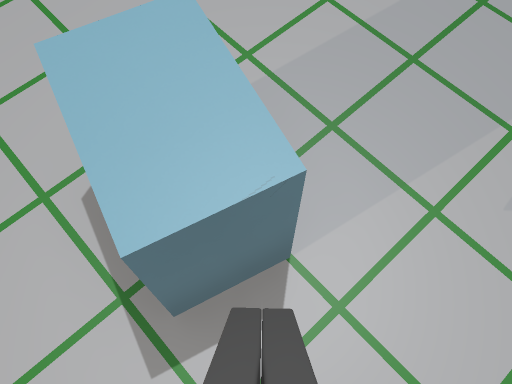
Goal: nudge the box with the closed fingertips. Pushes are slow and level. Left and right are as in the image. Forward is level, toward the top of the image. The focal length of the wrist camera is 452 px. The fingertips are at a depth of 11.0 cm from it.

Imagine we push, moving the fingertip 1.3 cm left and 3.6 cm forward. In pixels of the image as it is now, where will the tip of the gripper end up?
(212, 204)

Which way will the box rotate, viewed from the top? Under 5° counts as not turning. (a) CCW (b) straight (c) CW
b

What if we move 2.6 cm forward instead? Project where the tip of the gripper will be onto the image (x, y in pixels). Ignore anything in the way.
(260, 238)

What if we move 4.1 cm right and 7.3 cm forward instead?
(391, 97)

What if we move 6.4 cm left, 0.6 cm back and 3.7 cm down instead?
(56, 378)

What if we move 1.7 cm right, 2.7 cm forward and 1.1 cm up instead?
(331, 220)

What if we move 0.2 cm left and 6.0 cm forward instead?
(253, 133)

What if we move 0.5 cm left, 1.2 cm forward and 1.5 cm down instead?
(244, 303)

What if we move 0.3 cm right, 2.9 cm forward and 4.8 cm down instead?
(270, 276)

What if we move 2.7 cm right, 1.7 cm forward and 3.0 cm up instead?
(395, 228)
